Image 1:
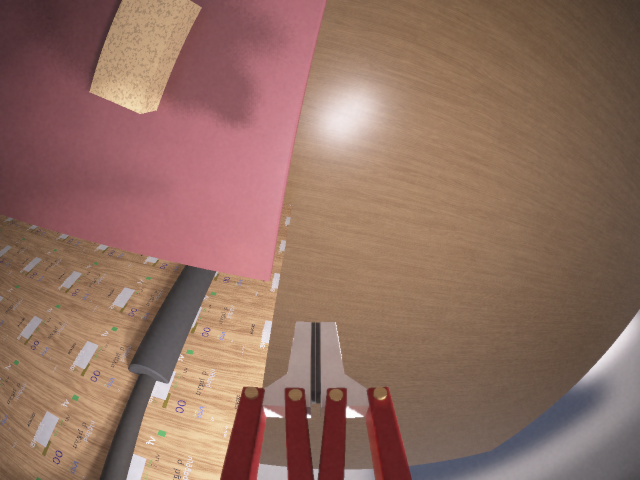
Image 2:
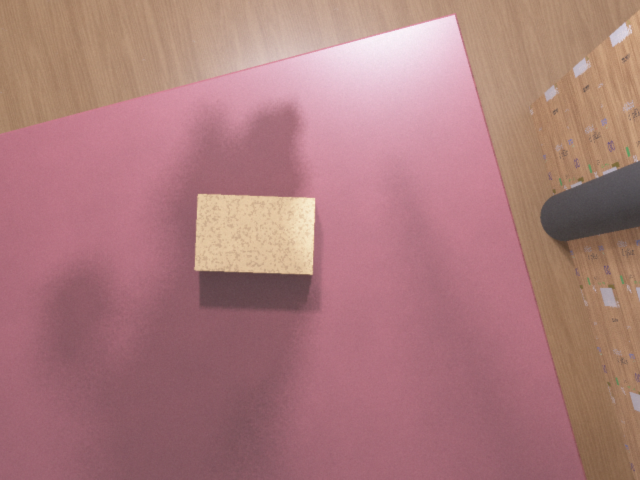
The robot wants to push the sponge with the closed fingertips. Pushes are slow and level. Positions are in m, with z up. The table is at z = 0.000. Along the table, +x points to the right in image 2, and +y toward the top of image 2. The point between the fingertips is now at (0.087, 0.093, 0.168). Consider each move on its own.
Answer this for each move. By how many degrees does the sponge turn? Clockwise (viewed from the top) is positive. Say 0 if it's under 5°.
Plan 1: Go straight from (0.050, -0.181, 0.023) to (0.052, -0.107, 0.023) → -40
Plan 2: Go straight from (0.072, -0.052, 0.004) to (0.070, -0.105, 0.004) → 23
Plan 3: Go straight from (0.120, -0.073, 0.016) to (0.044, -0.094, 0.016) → -10
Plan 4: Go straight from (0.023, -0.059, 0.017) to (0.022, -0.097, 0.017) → 0
